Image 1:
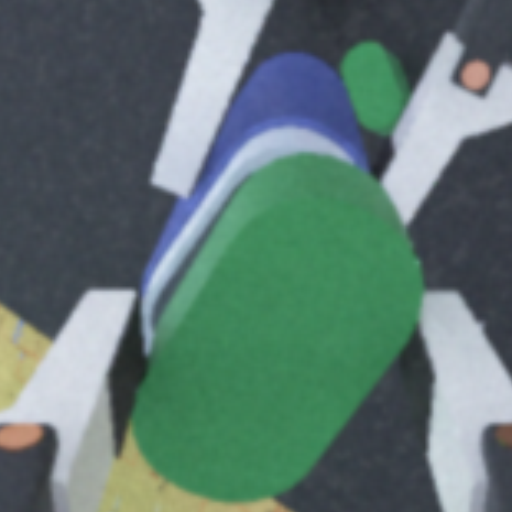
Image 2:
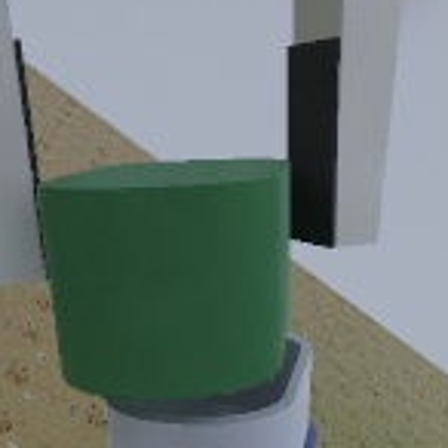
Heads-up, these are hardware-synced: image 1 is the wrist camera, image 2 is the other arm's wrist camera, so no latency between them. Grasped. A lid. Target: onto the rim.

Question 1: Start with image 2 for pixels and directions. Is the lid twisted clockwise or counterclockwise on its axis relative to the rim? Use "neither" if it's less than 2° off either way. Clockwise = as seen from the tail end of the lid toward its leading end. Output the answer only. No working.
counterclockwise
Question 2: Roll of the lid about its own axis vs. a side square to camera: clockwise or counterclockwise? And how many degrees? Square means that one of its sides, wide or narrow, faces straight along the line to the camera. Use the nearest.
clockwise, 10°
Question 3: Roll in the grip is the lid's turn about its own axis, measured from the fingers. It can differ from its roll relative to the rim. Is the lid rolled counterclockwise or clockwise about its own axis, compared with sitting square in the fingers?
clockwise
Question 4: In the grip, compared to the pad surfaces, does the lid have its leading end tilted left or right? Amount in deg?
0°
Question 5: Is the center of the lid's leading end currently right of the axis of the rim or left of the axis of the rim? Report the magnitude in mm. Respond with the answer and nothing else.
left, 4.4 mm
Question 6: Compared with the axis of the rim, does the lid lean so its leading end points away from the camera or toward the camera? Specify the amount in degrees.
0°
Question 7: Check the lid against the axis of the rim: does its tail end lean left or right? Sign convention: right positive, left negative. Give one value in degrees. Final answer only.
-2
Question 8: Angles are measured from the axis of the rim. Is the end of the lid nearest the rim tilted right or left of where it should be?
right
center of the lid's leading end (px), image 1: (273, 297)
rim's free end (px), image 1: (250, 278)
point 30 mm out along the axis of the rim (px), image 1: (237, 363)
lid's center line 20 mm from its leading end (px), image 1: (272, 356)
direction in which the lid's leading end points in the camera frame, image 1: [-0.01, -0.44, 0.90]
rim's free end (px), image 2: (218, 367)
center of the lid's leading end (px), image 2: (187, 343)
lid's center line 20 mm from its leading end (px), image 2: (178, 191)
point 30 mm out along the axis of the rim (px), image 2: (216, 133)
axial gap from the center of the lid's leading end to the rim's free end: 3.4 mm
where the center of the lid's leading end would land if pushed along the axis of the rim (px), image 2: (188, 366)
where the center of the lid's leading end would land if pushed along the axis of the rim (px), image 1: (273, 289)
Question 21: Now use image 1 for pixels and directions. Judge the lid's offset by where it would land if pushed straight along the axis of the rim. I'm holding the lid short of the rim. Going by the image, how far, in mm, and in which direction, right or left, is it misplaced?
4.1 mm, right
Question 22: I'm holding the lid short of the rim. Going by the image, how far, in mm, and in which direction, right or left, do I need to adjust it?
4.1 mm, left
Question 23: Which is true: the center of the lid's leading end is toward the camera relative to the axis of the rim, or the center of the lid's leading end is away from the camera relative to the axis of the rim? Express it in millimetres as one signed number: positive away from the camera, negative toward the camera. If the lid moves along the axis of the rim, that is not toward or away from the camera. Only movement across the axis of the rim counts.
1.6
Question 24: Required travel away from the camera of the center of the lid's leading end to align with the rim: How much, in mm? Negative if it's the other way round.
-1.6
